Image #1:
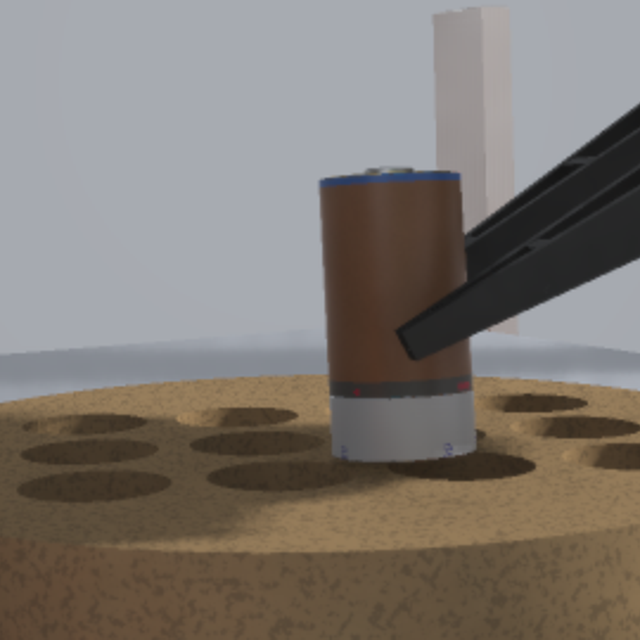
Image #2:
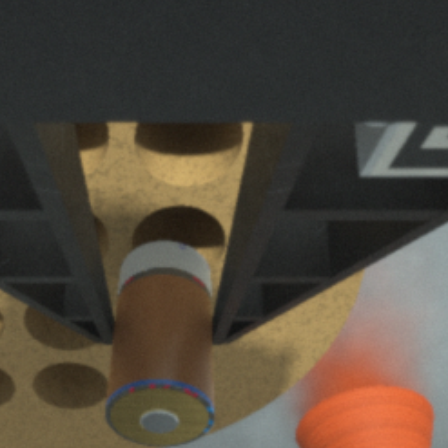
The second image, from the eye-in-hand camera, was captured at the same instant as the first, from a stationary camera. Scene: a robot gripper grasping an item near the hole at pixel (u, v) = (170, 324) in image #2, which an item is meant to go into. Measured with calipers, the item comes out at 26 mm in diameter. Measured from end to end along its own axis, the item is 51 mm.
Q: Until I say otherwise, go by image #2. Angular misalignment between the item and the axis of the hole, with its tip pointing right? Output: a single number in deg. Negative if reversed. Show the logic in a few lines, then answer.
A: Tip at [165, 275]
50 mm back along its center line: [159, 418]
If it were straight, that would be at [172, 416]
The difference has a component of 13.3 px left
At about 4.24 px/mm, that's 13.3 / 4.24 = 3.1 mm
Its rear end leans asin(3.1 / 50) = 4° that way, so its tip points right
=> 4
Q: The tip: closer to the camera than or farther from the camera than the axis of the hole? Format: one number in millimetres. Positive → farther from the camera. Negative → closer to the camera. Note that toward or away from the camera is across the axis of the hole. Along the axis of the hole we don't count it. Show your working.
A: Image #2: tip at [165, 275], hole at [170, 324]
Image #1: tip at [404, 453], hole at [281, 475]
Let g be the gap along the axis, d the offset away from image #2's camera, and s the offset to the right in image #2
s ≈ -0.7 mm
In image #2 it looks -14.3 mm out along the axis: 0.72 g + 0.69 d = -14.3
In image #1 it looks 3.4 mm out along the axis: 0.98 g - 0.05 d - 0.19 s = 3.4
Solving: g = 2.2 mm, d = -23.0 mm
=> -23.0
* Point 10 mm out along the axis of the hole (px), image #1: [280, 417]
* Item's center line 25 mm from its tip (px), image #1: [396, 312]
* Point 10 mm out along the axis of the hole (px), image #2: [171, 348]
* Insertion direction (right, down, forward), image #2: [-0.03, -0.73, 0.68]
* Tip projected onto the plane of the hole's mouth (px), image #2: [165, 270]
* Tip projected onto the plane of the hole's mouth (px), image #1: [404, 465]
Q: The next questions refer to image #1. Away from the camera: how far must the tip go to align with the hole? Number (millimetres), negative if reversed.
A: -7.2
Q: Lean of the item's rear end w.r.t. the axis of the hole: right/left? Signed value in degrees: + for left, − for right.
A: 2
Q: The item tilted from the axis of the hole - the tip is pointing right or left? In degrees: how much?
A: 2° right
